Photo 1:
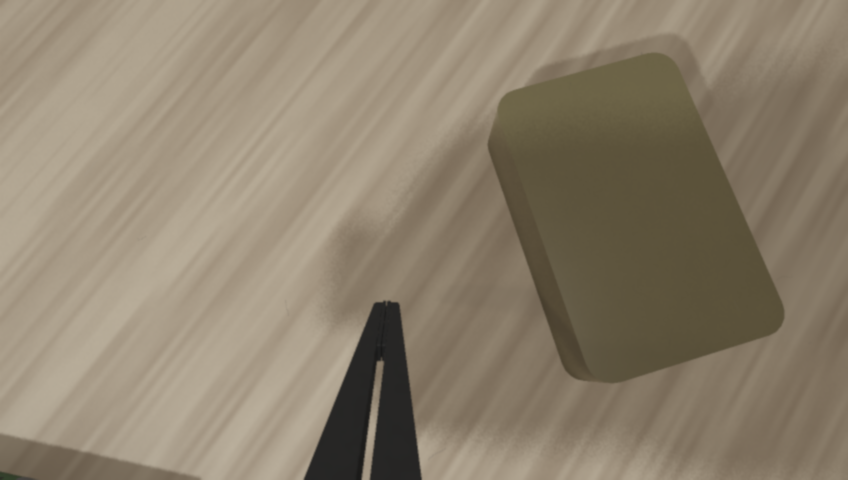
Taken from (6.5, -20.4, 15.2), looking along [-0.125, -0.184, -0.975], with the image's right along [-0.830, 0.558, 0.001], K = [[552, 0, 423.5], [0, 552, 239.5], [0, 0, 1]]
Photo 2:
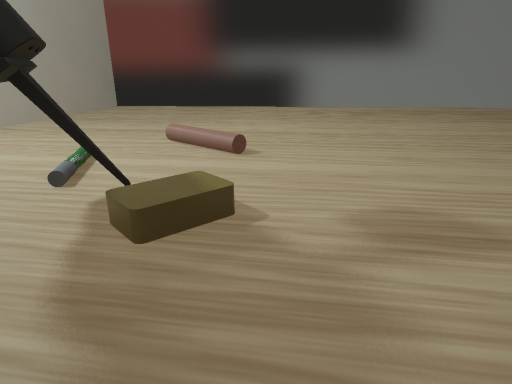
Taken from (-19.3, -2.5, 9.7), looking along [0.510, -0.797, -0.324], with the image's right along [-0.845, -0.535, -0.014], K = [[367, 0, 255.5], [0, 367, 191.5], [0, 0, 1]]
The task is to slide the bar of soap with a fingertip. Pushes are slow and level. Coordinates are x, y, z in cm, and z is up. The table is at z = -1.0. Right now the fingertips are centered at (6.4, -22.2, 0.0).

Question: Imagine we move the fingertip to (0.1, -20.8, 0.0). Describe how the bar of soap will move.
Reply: It slides along with almost no turn.
